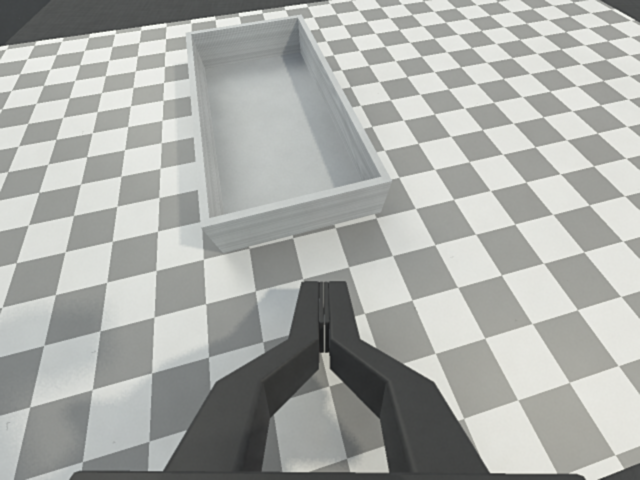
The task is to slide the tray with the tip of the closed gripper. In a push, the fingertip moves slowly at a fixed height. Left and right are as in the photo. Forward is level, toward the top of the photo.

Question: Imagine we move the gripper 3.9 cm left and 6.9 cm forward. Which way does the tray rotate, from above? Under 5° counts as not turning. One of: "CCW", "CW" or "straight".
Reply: CW
